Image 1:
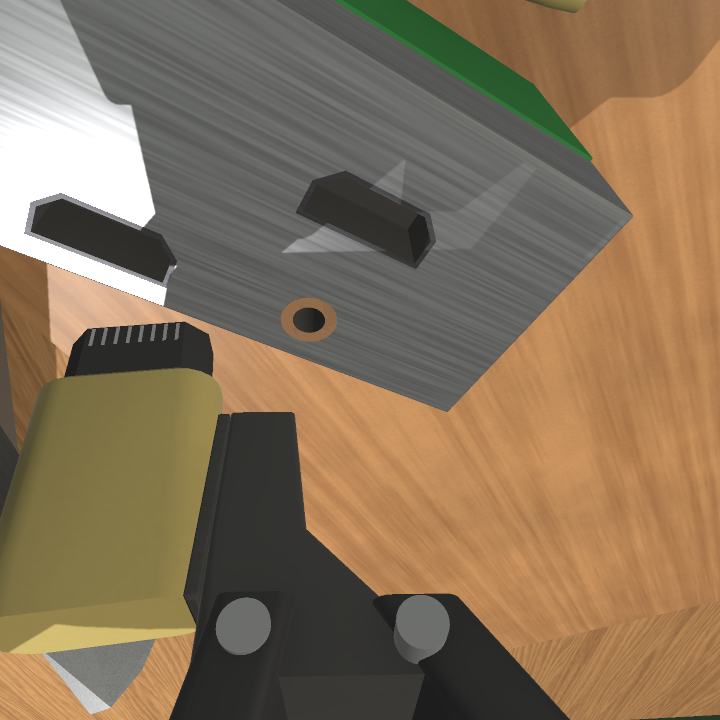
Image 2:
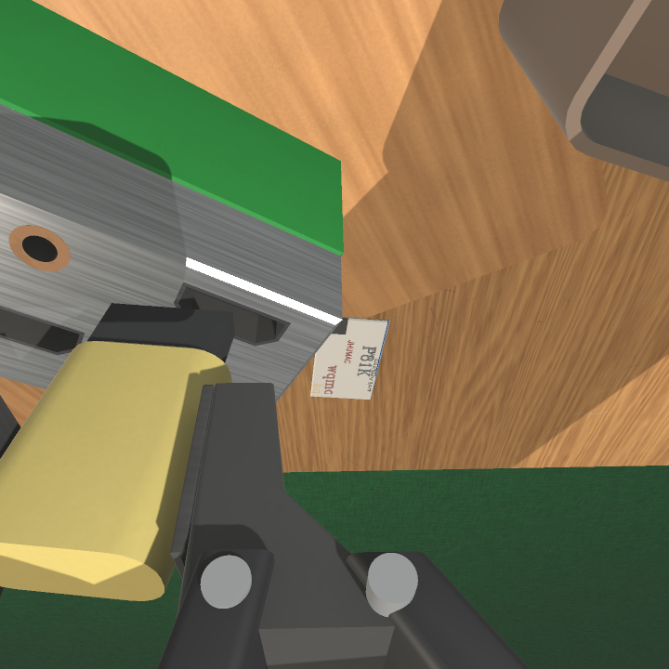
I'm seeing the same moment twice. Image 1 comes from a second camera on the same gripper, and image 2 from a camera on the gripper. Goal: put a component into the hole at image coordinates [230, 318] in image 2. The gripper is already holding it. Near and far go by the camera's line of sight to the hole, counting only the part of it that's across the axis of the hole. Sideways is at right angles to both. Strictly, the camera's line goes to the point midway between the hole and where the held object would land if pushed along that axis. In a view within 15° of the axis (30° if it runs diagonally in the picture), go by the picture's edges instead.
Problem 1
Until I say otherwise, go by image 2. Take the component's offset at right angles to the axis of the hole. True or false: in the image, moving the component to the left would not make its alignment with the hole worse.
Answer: False

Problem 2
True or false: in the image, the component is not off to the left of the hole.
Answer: False

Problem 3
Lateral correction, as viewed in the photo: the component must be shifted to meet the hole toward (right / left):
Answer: Right

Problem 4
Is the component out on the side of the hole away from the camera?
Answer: No

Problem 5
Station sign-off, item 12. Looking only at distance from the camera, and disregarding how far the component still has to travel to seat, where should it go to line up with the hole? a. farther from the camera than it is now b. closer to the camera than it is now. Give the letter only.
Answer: a

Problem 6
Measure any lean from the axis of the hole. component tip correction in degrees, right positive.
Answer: -7

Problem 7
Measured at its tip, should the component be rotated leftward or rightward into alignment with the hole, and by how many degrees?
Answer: Leftward, 7°

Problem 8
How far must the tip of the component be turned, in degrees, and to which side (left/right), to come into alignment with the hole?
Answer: 7 degrees, left

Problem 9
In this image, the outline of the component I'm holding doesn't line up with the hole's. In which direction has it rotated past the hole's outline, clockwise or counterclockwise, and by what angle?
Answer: Counterclockwise, 28°.

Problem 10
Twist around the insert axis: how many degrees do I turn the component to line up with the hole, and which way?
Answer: 28°, clockwise

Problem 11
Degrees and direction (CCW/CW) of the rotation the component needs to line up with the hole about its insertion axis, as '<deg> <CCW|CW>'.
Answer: 28 CW

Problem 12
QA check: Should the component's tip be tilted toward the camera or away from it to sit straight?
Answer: The tip should be tilted 3° toward the camera.
